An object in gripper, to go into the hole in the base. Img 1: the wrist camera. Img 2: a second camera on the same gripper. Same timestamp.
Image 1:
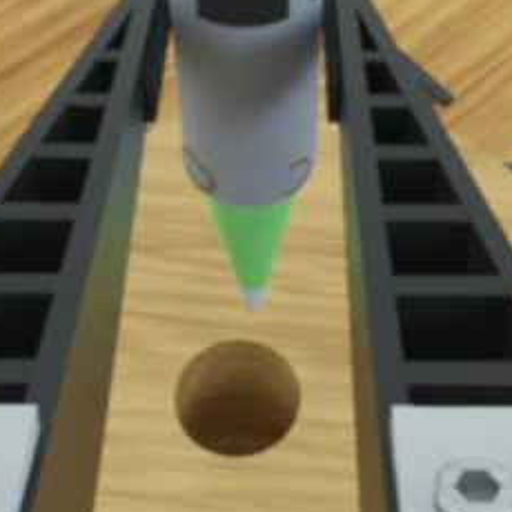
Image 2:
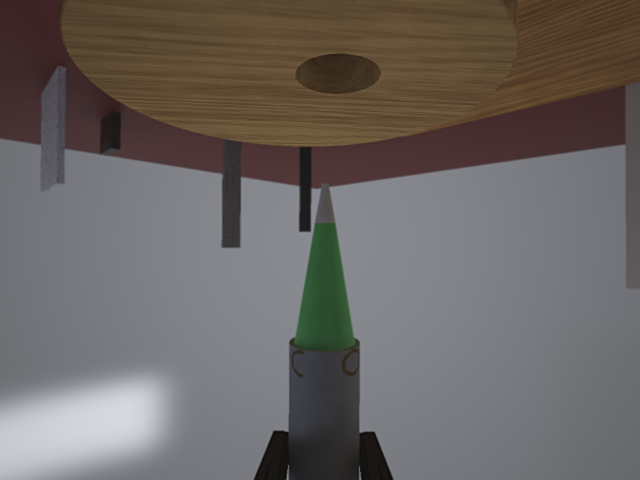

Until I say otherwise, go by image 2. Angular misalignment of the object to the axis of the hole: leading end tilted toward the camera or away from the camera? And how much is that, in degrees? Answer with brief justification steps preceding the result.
If it were straight, the object would be seen about 81° from end-on
It's seen about 81° from end-on
Its rear end leans 81 - 81 = 0°
So: 0°
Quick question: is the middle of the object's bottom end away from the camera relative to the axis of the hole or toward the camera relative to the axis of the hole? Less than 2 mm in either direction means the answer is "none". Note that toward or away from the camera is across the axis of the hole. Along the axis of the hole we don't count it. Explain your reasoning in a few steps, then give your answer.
Image 2: leading end at [325, 184], hole at [337, 76]
Image 1: leading end at [253, 309], hole at [237, 396]
Let g be the gap along the axis, d the offset away from image 2's camera, and s the offset to the right in image 2
s ≈ -3.2 mm
In image 2 it looks 26.5 mm out along the axis: 0.91 g + 0.42 d + 0.01 s = 26.5
In image 1 it looks 13.5 mm out along the axis: 0.46 g + 0.89 d + 0.04 s = 13.5
Solving: g = 29.0 mm, d = 0.3 mm
So: none
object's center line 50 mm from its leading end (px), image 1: [249, 117]
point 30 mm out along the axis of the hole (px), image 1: [233, 309]
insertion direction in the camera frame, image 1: [-0.01, 0.69, 0.73]
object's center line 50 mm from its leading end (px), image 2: [324, 369]
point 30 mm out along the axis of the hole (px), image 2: [337, 187]
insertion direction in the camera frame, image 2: [0.01, -1.00, 0.01]
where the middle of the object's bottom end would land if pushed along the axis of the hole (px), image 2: [326, 76]
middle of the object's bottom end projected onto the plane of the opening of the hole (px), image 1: [255, 394]
